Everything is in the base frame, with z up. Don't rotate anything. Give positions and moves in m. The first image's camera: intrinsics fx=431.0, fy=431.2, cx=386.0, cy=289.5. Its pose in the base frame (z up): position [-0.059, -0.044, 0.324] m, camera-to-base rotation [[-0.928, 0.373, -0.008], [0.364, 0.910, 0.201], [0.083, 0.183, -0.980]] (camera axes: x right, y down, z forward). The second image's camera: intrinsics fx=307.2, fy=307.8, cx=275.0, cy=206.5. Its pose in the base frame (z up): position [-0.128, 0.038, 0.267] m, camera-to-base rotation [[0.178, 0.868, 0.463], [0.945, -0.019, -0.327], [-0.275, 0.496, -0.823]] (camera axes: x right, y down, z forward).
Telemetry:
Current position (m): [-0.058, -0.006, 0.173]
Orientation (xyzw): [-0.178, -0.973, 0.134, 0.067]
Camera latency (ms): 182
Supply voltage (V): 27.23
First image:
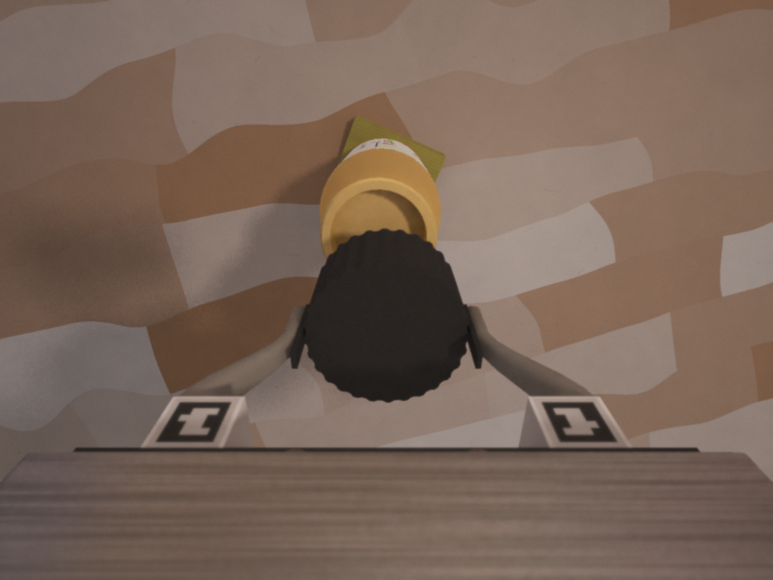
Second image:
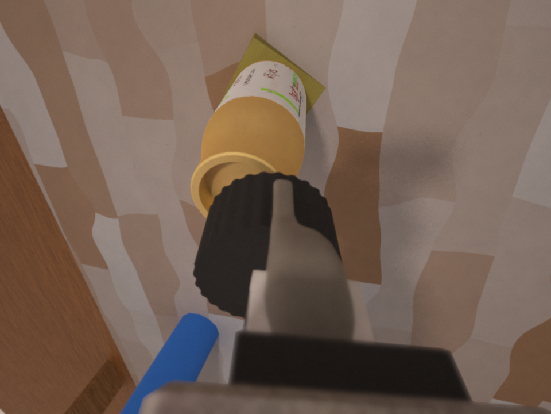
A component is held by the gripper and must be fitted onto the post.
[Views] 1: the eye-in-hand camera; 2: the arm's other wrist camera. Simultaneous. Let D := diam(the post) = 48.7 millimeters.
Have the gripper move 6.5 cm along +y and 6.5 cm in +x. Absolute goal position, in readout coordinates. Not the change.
[0.007, 0.059, 0.173]
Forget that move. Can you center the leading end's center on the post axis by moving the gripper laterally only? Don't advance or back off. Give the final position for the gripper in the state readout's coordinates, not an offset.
[-0.061, -0.023, 0.176]
